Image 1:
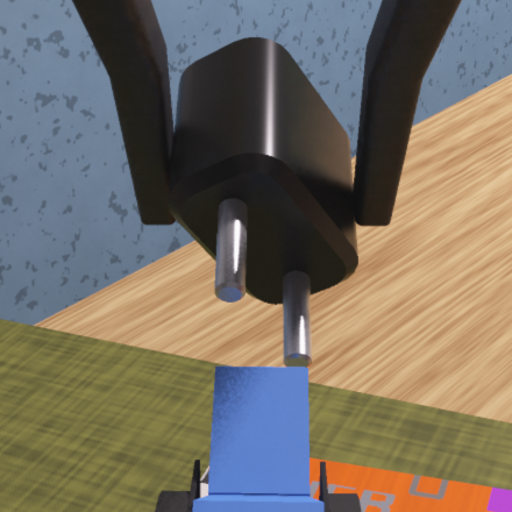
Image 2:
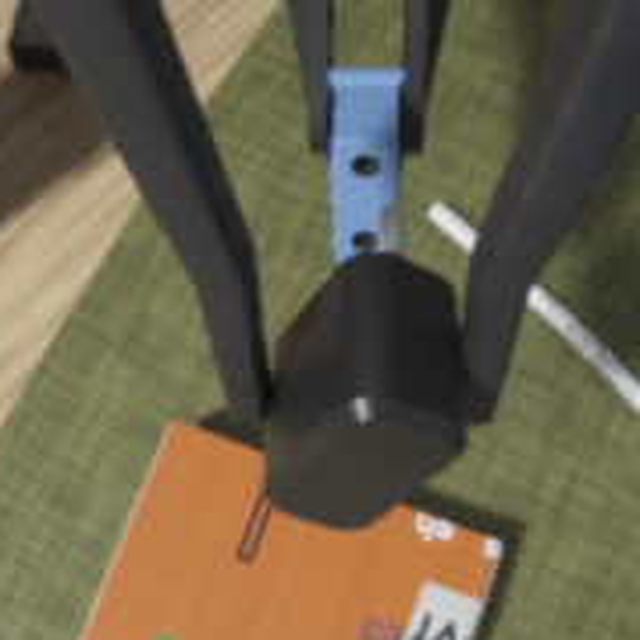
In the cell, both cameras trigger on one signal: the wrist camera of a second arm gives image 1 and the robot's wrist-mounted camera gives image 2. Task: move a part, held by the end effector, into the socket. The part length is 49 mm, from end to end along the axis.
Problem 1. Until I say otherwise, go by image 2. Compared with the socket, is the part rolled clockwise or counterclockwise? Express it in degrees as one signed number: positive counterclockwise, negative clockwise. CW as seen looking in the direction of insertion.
-31
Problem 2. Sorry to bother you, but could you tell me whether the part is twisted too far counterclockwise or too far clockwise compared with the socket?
Clockwise
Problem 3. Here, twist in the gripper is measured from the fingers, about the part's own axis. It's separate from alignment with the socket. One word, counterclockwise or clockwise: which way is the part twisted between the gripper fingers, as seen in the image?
clockwise
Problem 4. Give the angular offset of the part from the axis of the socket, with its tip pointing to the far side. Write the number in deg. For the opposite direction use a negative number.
0
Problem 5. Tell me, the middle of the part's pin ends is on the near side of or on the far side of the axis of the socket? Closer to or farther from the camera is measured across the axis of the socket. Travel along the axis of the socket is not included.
near side
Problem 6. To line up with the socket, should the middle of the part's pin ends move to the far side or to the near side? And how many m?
far side, 0.0034 m
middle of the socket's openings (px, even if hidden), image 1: (261, 430)
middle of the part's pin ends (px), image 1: (265, 330)
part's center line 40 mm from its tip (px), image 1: (266, 146)
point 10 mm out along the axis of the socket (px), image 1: (263, 372)
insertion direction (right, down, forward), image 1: [-0.02, 0.75, -0.66]
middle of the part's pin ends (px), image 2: (362, 245)
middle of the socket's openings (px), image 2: (365, 205)
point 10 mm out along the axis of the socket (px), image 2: (364, 240)
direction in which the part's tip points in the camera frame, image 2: [0.01, -0.81, 0.59]
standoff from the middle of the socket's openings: 0.0149 m
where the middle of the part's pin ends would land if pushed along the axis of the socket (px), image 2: (364, 191)
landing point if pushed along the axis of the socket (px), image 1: (263, 417)
